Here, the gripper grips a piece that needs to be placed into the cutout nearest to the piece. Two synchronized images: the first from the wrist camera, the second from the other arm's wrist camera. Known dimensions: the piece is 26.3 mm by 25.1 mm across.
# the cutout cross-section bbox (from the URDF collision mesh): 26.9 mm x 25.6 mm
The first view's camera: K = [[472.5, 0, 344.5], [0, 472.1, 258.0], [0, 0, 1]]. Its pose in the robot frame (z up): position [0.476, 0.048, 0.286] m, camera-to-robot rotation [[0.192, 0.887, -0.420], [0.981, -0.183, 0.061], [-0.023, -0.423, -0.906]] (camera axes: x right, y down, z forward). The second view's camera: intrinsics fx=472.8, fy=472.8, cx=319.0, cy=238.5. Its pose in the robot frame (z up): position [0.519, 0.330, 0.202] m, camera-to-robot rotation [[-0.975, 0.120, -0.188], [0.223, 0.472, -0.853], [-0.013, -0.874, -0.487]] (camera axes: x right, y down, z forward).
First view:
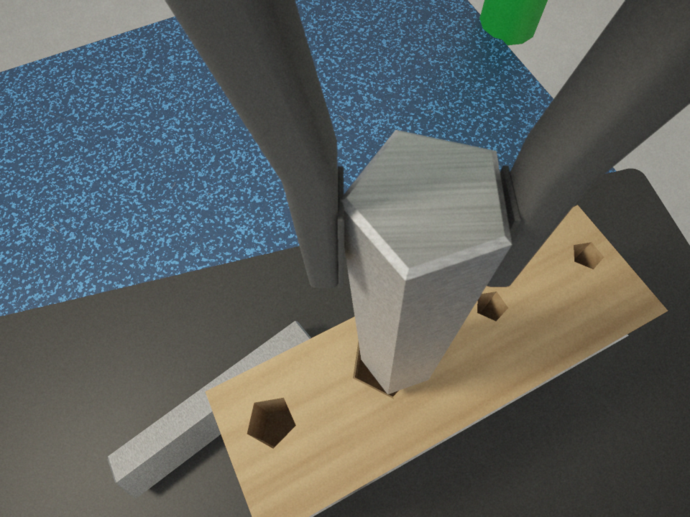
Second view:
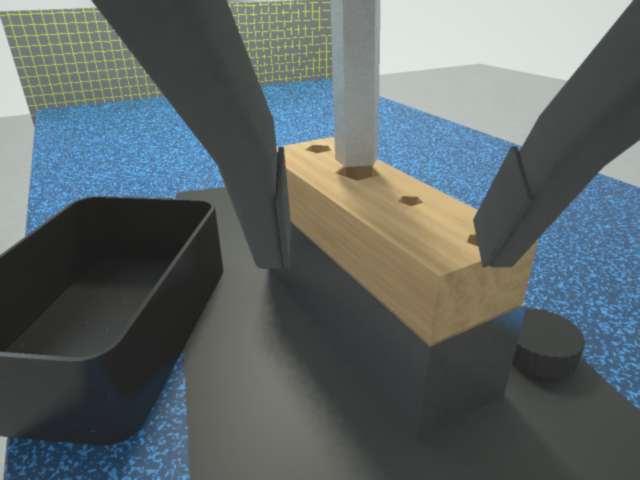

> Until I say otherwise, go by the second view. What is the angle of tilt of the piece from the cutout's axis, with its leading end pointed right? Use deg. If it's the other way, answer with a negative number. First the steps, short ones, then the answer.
Leading end at (357, 162)
50 mm back along its center line: (356, 74)
If it were straight, that would be at (359, 75)
The difference has a component of 2.9 px left
At about 1.83 px/mm, that's 2.9 / 1.83 = 1.6 mm
Its rear end leans asin(1.6 / 50) = 2° that way, so its leading end points right
=> 2
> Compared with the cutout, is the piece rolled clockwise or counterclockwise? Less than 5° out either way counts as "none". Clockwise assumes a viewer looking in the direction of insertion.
clockwise
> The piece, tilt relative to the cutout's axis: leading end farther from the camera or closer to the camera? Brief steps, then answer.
If it were straight, the piece would be seen about 70° from end-on
It's seen about 72° from end-on
Its rear end leans 72 - 70 = 2° farther from the camera, so its leading end points closer to the camera
=> closer
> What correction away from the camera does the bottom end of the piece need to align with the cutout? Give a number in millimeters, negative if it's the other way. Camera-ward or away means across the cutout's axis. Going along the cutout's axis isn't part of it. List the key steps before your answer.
The second view: leading end at (357, 162), cutout at (358, 171)
The first view: leading end at (397, 359), cutout at (386, 360)
Let g be the gap along the axis, d the offset away from the second view's camera, and s the offset to the right in the second view
s ≈ -0.7 mm
In the second view it looks 5.4 mm out along the axis: 0.93 g + 0.36 d = 5.4
In the first view it looks 4.0 mm across the axis (right is positive): -0.99 d - 0.16 s = 4.0
Solving: g = 7.3 mm, d = -3.9 mm
=> 3.9
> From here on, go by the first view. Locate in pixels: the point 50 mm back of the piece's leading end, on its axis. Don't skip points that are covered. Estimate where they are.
(404, 324)
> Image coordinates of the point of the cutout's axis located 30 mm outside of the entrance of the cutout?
(391, 340)
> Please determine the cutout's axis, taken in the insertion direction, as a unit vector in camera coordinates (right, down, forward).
[0.02, 0.42, 0.91]
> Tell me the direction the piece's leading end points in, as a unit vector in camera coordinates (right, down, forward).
[0.06, 0.40, 0.92]
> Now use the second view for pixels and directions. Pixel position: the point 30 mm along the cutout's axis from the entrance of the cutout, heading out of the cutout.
(359, 122)
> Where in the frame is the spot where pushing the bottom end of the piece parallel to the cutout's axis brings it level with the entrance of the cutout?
(357, 173)
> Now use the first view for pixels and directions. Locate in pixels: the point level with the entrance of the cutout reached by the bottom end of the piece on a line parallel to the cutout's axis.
(395, 363)
